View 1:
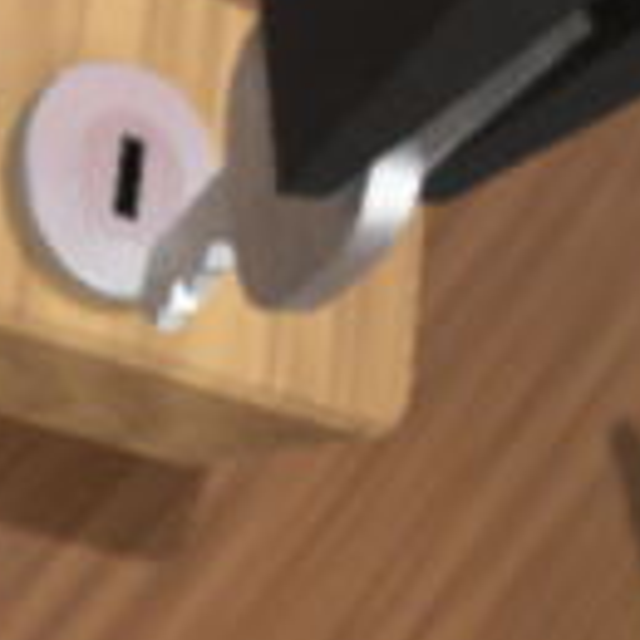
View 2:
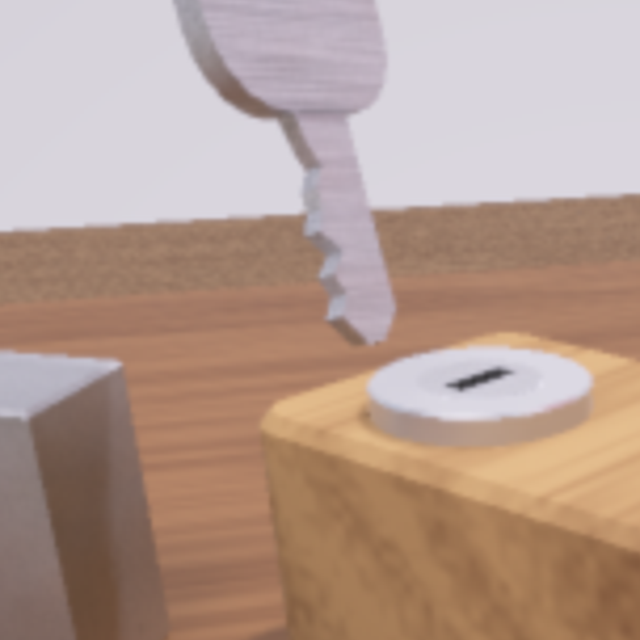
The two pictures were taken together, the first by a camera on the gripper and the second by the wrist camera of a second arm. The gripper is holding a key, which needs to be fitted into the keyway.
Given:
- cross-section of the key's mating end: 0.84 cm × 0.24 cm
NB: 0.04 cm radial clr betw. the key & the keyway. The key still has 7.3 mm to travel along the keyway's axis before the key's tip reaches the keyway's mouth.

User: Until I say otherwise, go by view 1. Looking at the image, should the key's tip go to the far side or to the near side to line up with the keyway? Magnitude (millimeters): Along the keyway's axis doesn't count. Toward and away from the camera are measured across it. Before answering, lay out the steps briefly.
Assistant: View 1: tip at [153, 302], keyway at [129, 177]
View 2: tip at [368, 344], keyway at [480, 379]
Let g be the gap along the axis, d the offset away from view 1's camera, and s the offset downward in view 1
s ≈ 12.8 mm
In view 1 it looks -2.1 mm out along the axis: 0.67 g + 0.74 d - 0.04 s = -2.1
In view 2 it looks 3.9 mm out along the axis: 0.96 g - 0.07 d - 0.29 s = 3.9
Solving: g = 7.3 mm, d = -8.7 mm
Answer: 8.7 mm to the far side
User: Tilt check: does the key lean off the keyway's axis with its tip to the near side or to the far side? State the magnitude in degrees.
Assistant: 15° to the far side
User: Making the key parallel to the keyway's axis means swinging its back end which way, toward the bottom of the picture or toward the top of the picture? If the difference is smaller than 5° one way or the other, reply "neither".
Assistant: Down
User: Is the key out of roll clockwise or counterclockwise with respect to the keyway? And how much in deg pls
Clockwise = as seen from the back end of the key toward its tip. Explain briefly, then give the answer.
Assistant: Across its tip, its midline runs from [141, 301] to [165, 302]
Matched to the keyway, that would run from [141, 300] to [165, 304]
So it's rolled about 7° counterclockwise
Answer: 7° counterclockwise
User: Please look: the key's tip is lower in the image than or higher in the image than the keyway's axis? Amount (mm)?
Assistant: 12.8 mm lower
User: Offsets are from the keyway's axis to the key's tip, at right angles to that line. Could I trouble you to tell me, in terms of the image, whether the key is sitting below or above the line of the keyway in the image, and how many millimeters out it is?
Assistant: Below, 12.8 mm
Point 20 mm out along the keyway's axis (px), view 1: [270, 120]
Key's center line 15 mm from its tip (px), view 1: [212, 240]
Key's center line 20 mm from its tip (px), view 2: [317, 145]
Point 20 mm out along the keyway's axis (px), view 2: [469, 195]
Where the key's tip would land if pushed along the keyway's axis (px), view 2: [374, 412]
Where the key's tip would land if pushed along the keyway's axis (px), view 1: [105, 316]
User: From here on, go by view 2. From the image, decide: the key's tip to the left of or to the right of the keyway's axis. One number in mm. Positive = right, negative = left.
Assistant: -11.8
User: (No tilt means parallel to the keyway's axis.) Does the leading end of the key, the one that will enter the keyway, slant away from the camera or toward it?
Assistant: toward
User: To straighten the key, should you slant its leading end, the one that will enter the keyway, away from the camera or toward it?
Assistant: away
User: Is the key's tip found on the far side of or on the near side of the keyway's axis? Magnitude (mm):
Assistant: 10.0 mm to the near side
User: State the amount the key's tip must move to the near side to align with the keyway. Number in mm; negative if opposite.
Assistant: -10.0
